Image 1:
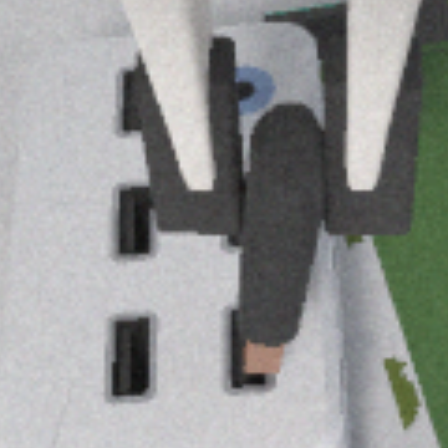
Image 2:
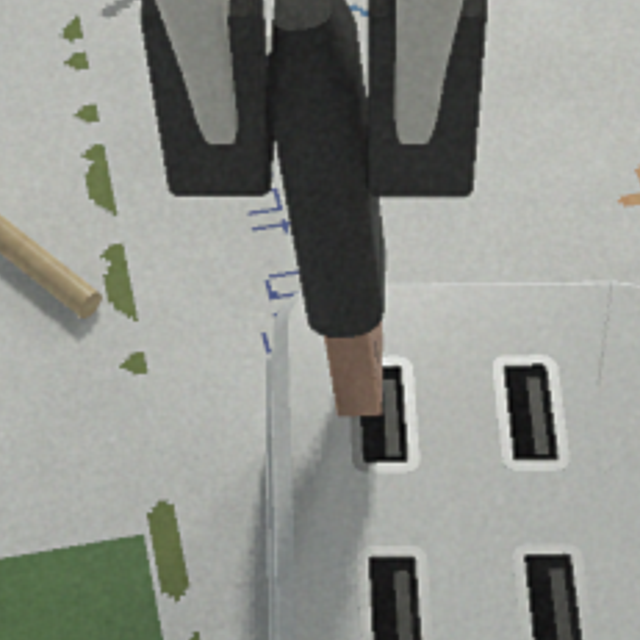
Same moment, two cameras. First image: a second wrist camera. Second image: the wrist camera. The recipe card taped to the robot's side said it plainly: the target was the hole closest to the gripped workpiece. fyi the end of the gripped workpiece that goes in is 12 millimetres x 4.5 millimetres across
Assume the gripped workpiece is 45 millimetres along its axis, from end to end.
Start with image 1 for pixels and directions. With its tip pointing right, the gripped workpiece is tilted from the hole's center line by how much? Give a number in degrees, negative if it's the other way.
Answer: -7
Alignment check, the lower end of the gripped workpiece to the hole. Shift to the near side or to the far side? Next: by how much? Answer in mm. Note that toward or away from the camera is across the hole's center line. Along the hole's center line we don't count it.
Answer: Far side, 1.5 mm
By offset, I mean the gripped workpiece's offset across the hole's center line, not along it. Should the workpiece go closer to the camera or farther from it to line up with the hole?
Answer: Farther
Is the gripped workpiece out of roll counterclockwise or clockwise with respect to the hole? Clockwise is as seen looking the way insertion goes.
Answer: Clockwise
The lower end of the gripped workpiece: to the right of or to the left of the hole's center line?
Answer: Right
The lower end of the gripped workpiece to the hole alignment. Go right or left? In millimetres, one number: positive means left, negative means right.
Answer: 2.4
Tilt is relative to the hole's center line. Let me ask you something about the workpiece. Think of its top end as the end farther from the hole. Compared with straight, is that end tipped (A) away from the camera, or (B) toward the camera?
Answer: B
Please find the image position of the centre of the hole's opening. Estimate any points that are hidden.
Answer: (248, 347)
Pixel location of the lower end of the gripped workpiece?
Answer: (263, 330)
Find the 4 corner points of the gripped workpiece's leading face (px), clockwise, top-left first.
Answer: (248, 286), (283, 288), (279, 375), (244, 373)
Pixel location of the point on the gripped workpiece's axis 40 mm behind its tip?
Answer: (287, 170)
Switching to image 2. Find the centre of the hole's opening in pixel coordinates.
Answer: (382, 413)
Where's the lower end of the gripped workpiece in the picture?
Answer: (360, 375)
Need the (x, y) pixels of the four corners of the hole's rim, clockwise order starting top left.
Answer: (357, 365), (402, 365), (409, 463), (362, 463)
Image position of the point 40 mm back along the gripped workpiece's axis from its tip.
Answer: (310, 45)
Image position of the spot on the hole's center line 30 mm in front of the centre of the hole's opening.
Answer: (404, 232)
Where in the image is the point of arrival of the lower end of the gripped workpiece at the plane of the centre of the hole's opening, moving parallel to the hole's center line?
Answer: (358, 404)
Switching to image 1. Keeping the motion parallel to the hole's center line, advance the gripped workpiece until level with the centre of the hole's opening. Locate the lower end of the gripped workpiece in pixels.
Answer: (267, 353)
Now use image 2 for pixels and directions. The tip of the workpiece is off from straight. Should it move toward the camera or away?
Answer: away
